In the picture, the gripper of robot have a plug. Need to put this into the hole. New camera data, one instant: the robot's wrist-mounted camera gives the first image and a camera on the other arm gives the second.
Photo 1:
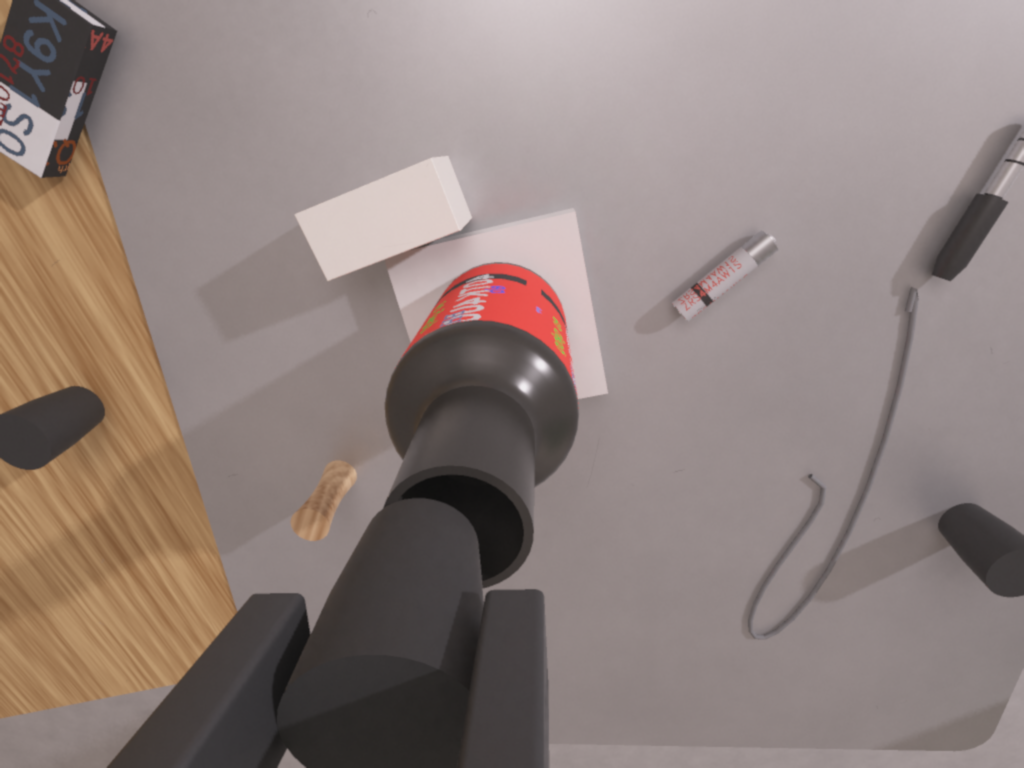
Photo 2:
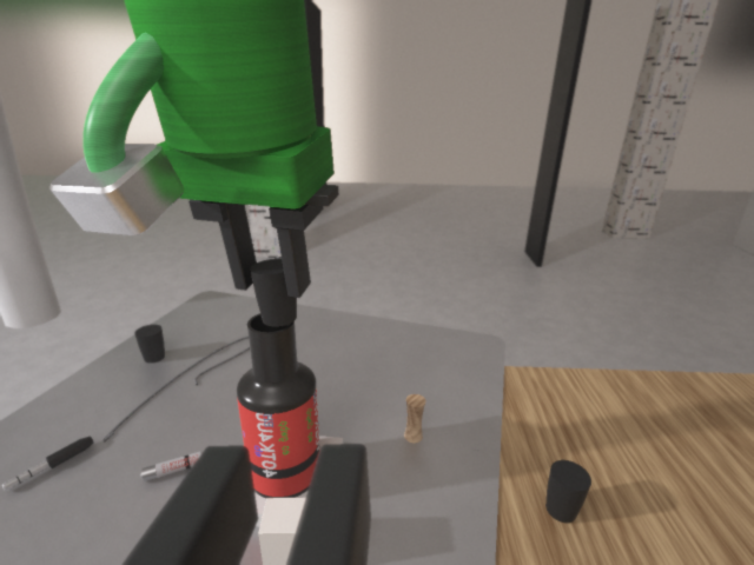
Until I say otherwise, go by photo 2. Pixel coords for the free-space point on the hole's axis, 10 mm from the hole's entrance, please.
(269, 308)

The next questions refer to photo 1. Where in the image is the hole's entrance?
(456, 531)

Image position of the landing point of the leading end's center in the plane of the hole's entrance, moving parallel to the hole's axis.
(424, 534)

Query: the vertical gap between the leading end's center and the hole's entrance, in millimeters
3

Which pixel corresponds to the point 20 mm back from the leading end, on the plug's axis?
(403, 629)

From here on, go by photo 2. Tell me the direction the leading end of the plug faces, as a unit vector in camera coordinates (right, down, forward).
[0.03, 0.92, 0.39]

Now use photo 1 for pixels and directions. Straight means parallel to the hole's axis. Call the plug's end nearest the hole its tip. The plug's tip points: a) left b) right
a

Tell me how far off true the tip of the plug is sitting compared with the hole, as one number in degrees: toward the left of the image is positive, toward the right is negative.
3°

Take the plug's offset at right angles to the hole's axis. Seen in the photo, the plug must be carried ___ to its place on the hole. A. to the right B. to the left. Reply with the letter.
A

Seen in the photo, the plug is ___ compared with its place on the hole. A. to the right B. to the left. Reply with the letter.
B

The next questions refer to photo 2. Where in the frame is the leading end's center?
(279, 318)

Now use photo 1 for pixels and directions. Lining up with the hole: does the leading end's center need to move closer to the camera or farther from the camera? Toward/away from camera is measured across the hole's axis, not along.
Closer

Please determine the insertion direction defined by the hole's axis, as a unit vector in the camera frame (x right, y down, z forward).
[0.04, -0.40, 0.92]

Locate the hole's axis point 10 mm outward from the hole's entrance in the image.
(449, 567)

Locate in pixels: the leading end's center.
(421, 545)

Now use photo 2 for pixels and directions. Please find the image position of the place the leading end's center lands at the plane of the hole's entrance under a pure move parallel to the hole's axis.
(280, 322)

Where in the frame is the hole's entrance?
(271, 321)

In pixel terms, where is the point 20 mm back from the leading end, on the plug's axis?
(276, 290)

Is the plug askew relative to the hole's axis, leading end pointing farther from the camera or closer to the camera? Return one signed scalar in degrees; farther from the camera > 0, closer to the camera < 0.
-2
